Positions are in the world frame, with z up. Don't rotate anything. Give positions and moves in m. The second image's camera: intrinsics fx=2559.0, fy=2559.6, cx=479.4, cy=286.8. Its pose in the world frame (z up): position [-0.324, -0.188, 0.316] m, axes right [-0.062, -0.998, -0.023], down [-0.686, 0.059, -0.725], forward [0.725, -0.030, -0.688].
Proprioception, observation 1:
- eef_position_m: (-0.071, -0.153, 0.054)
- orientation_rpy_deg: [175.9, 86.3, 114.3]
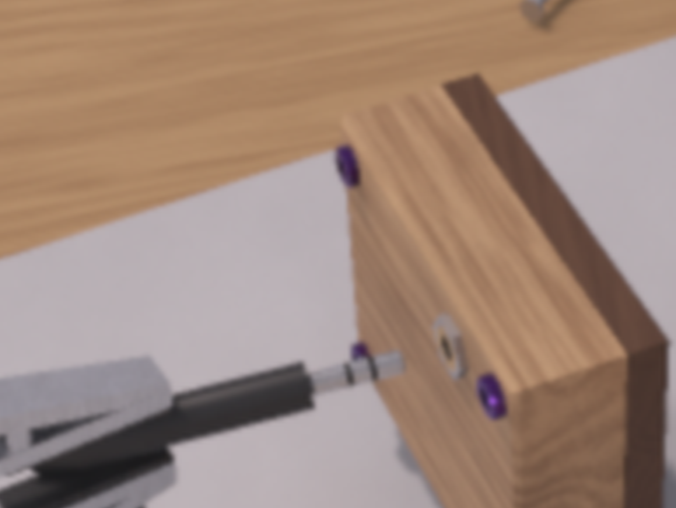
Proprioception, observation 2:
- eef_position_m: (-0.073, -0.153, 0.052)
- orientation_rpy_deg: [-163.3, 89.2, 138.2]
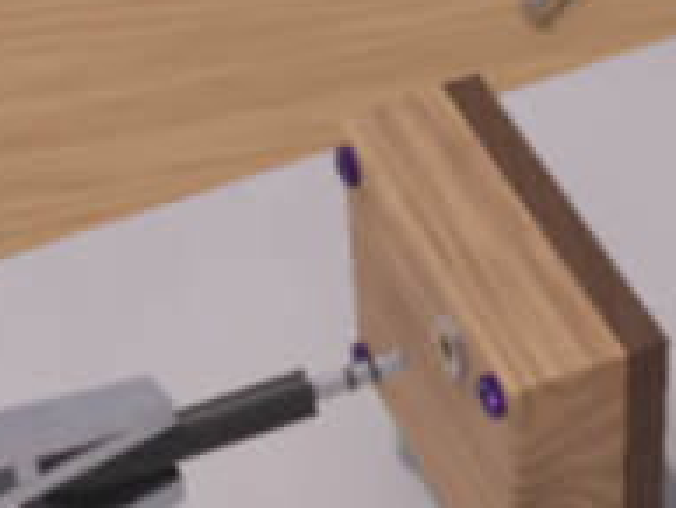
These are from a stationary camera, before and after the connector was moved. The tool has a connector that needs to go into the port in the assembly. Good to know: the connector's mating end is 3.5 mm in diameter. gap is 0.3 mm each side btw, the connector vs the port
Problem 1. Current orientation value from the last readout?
[-163.3, 89.2, 138.2]

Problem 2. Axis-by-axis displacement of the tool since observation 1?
(-0.002, 0.000, -0.002)
